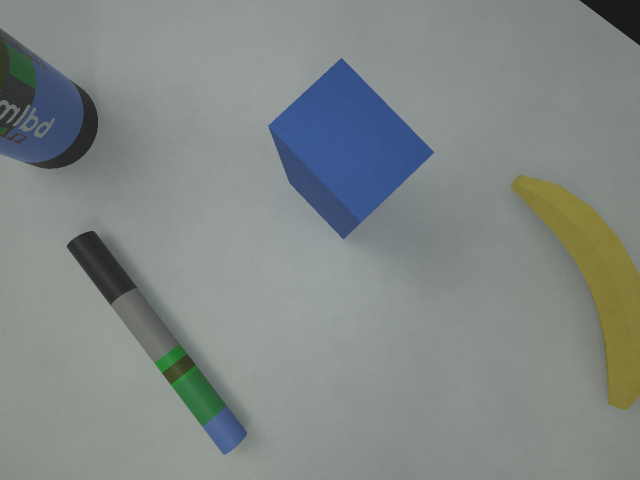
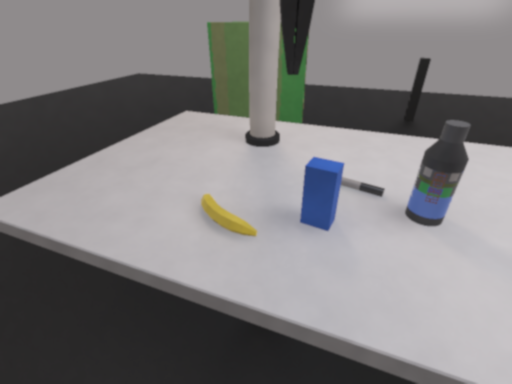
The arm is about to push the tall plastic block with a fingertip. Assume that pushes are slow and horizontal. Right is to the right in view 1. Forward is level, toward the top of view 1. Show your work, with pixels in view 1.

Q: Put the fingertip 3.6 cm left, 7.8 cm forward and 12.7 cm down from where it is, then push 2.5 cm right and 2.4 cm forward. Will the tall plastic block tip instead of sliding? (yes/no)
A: Center of mass: [342, 171]
Path: [283, 217] to [346, 158]
The push is 7.4 cm up, and the edge of the base is 1.7 cm past the center of mass.
Tipping takes table friction over about 0.2, and most tables have more.
Answer: yes
